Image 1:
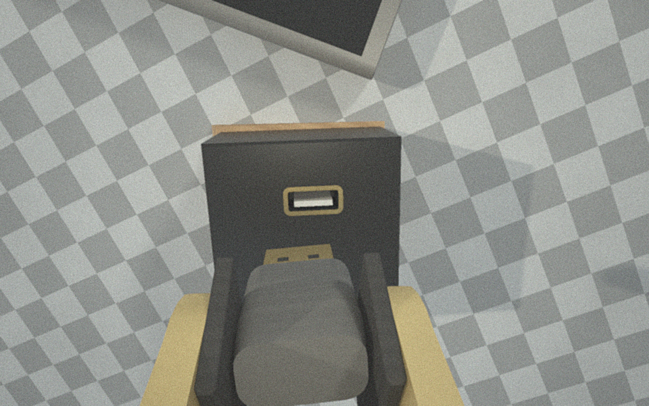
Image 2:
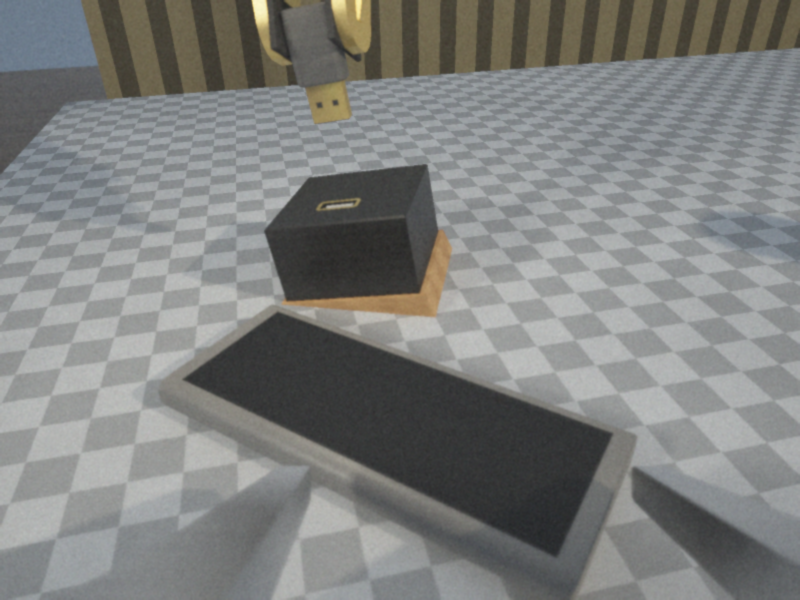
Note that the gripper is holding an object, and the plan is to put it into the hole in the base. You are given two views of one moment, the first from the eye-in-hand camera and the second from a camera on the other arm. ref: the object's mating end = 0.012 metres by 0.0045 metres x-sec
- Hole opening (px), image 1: [313, 200]
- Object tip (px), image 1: [299, 257]
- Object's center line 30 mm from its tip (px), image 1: [301, 353]
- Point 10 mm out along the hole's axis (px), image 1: [315, 212]
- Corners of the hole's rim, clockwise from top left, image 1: [287, 191], [338, 189], [338, 209], [288, 211]
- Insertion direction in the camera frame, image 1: [-0.07, -0.26, 0.96]
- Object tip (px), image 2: [333, 119]
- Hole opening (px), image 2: [338, 204]
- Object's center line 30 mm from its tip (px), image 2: [309, 19]
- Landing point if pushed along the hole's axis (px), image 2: [352, 199]
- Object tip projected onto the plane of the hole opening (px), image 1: [298, 214]
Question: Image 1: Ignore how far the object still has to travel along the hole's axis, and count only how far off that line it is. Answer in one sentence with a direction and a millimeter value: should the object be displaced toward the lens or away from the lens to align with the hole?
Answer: It should be displaced 3.3 mm toward the lens.
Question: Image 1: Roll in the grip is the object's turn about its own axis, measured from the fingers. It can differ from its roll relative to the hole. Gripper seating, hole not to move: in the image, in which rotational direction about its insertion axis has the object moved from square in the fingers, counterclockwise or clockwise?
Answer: Counterclockwise
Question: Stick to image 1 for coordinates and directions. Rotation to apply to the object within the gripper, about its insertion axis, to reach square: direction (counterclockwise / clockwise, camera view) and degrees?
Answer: clockwise, 4°
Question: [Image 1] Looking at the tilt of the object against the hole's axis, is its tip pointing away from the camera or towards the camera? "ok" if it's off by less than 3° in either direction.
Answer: ok
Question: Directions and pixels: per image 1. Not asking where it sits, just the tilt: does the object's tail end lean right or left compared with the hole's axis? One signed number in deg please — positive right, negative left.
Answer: 0
